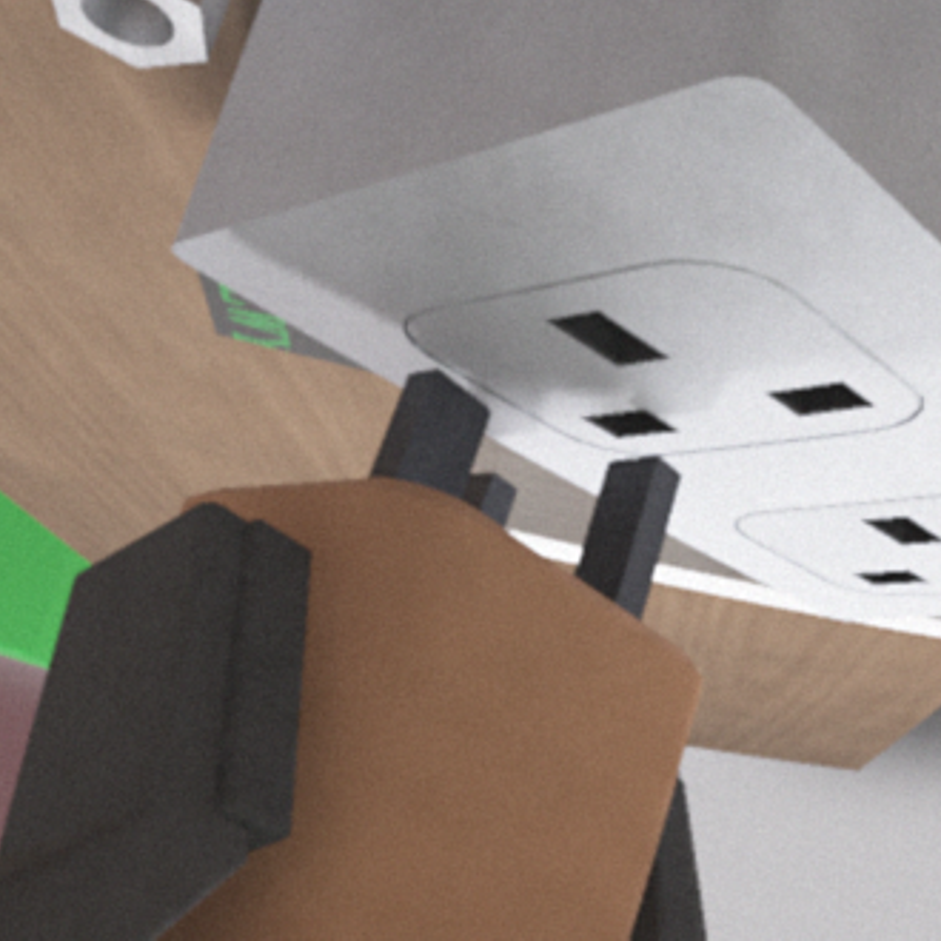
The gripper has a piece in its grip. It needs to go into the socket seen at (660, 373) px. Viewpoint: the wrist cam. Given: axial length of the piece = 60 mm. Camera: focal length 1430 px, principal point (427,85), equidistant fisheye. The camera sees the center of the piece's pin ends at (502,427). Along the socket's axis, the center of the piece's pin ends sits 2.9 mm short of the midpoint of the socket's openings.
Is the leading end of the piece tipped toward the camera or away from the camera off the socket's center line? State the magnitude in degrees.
away, 5°

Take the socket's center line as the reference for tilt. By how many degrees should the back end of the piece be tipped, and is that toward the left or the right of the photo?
5°, toward the right.

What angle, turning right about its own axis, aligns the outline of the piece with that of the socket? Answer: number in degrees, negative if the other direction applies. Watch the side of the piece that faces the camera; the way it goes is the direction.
+1

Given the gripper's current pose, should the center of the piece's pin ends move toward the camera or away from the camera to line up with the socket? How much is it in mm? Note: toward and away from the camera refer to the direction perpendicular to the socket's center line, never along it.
toward, 14.5 mm

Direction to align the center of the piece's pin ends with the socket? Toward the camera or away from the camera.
toward

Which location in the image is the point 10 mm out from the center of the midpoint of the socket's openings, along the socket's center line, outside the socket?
(641,478)

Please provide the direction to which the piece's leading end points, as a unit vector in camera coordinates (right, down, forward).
[0.32, -0.75, 0.58]

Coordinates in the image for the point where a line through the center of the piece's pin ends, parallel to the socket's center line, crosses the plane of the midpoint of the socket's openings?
(508,400)
